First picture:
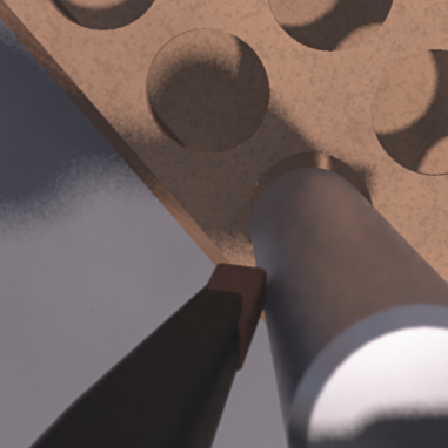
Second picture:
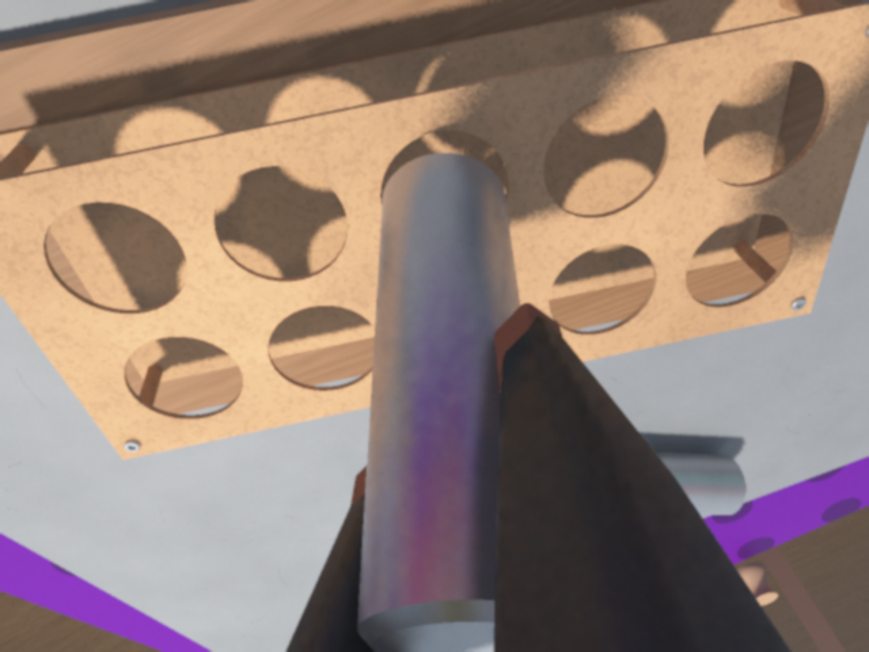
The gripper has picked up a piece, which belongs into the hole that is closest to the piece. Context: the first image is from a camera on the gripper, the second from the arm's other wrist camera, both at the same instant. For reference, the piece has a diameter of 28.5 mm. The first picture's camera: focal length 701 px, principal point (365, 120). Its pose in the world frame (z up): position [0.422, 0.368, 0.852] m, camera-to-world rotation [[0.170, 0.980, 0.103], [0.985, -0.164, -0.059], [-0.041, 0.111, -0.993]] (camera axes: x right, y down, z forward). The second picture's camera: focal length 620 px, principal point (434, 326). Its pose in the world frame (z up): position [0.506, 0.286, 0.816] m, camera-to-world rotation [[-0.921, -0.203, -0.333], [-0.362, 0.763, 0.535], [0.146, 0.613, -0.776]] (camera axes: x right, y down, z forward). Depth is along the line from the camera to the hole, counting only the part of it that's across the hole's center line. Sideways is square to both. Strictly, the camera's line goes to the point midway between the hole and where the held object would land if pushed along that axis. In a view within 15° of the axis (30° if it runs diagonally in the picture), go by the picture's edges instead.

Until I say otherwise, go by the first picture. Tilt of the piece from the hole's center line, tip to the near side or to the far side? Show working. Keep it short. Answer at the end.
Tip at (308, 223)
50 mm back along its center line: (345, 294)
If it were straight, that would be at (273, 297)
The difference has a component of 29.9 px to the near side
At about 5.52 px/mm, that's 29.9 / 5.52 = 5.4 mm
Its tail end leans asin(5.4 / 50) = 6° that way, so its tip points to the far side
=> far side
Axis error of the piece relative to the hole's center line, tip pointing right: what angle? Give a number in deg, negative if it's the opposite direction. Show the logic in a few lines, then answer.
Tip at (308, 223)
50 mm back along its center line: (345, 294)
If it were straight, that would be at (273, 297)
The difference has a component of 63.6 px right
At about 5.74 px/mm, that's 63.6 / 5.74 = 11.1 mm
Its tail end leans asin(11.1 / 50) = 13° that way, so its tip points left
=> -13
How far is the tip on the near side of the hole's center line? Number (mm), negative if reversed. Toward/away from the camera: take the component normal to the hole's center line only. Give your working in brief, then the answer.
The first picture: tip at (308, 223), hole at (311, 213)
The second picture: tip at (443, 199), hole at (445, 193)
Let g be the gap along the axis, d the offset away from the first picture's camera, and s the offset to the right in the first picture
s ≈ 0.5 mm
In the first picture it looks 2.4 mm out along the axis: 0.27 g + 0.96 d - 0.01 s = 2.4
In the second picture it looks 1.1 mm out along the axis: 0.47 g - 0.85 d + 0.23 s = 1.1
Solving: g = 4.4 mm, d = 1.3 mm
=> -1.3
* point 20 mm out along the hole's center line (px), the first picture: (300, 235)
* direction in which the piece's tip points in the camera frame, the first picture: [-0.21, -0.11, 0.97]
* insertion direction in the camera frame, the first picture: [0.04, -0.11, 0.99]
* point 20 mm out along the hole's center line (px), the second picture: (460, 235)
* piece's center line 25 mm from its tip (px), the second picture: (446, 276)
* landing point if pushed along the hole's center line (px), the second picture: (440, 191)
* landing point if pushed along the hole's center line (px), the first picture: (310, 218)
